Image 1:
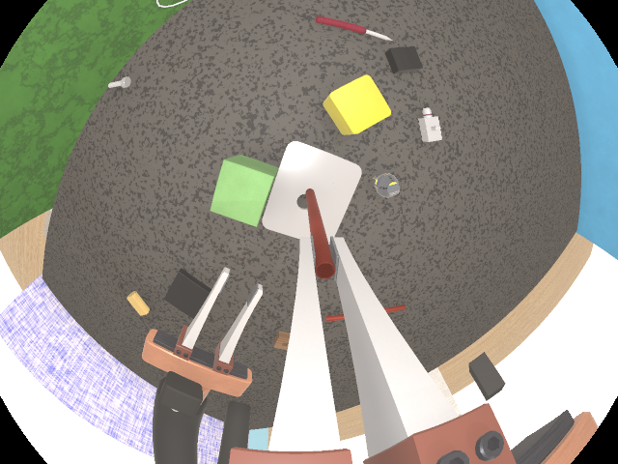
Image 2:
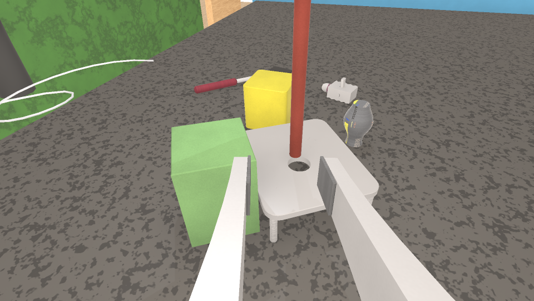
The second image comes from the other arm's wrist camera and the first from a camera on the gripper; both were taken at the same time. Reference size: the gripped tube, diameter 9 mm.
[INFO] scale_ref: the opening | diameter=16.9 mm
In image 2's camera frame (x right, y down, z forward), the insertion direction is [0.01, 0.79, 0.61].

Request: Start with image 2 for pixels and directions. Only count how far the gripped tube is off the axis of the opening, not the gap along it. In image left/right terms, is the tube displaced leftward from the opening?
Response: Yes

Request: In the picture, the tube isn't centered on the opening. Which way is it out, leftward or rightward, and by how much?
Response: Leftward, 3.3 mm

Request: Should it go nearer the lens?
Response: Yes

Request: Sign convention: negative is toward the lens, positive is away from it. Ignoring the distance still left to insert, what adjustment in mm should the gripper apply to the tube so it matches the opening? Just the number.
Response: -10.4

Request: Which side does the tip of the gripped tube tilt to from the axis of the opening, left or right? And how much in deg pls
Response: 0.5° right

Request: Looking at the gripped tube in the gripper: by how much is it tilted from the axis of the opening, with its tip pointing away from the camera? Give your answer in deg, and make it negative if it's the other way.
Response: 1.6

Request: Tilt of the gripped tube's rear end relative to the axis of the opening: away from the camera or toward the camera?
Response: Toward
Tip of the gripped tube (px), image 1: [309, 192]
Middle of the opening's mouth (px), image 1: [305, 202]
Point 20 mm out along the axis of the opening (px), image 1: [306, 207]
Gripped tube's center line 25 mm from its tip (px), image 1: [311, 199]
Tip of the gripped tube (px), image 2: [295, 154]
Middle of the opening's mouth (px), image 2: [299, 163]
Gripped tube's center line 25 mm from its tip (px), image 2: [296, 126]
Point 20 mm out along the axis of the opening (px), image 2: [300, 141]
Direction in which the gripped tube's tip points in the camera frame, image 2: [0.02, 0.78, 0.63]
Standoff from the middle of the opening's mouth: 0.6 mm
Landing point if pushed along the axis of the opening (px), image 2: [295, 154]
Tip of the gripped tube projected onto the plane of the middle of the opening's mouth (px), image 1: [309, 192]

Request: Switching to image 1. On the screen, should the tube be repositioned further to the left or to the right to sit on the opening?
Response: It should be repositioned further to the left.

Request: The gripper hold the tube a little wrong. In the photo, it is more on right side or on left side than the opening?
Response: Right side
